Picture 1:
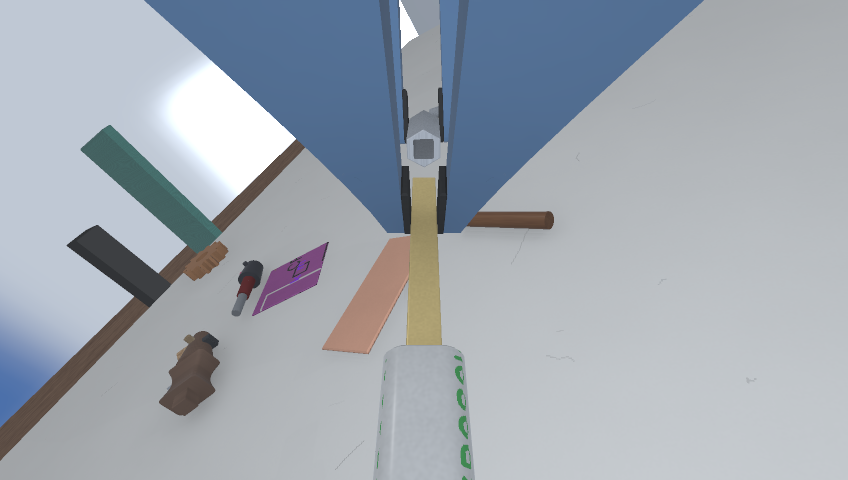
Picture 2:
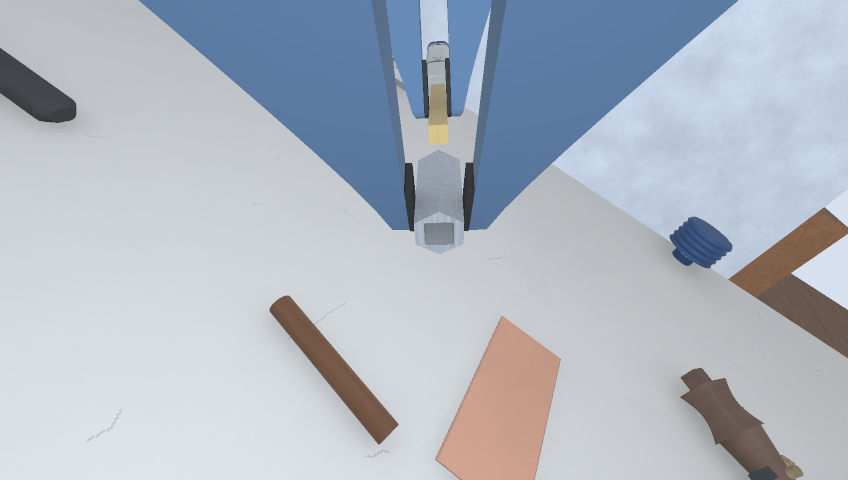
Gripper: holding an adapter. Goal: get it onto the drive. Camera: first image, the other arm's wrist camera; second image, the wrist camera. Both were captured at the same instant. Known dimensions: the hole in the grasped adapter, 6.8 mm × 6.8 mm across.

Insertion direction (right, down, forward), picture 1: [0.00, 0.65, -0.76]
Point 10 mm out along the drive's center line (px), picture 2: (438, 145)
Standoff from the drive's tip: 24.6 mm
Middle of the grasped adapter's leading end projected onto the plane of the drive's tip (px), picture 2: (438, 138)
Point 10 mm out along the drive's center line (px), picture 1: (424, 168)
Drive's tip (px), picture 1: (424, 187)
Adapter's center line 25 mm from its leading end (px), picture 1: (424, 127)
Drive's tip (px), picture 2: (438, 134)
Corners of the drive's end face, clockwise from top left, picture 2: (427, 125), (447, 124), (448, 143), (429, 144)
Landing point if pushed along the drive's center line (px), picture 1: (423, 191)
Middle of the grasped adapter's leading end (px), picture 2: (439, 169)

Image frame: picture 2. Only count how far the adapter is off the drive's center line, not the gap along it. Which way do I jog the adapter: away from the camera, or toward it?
toward

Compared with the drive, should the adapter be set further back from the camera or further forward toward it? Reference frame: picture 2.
Further forward
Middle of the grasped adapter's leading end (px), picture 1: (423, 149)

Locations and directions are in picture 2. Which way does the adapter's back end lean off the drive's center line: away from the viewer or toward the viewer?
Away

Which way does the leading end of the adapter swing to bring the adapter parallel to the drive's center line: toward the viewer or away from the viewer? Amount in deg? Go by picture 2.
Away, 10 degrees
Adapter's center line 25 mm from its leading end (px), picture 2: (439, 230)

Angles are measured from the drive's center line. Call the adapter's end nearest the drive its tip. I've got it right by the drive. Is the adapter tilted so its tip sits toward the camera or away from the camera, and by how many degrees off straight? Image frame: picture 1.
Tip toward the camera, 10°

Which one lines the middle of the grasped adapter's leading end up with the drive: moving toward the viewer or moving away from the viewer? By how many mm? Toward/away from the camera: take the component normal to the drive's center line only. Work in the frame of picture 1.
Toward, 1.4 mm

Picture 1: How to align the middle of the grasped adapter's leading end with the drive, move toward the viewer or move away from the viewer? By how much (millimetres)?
Toward, 1.4 mm
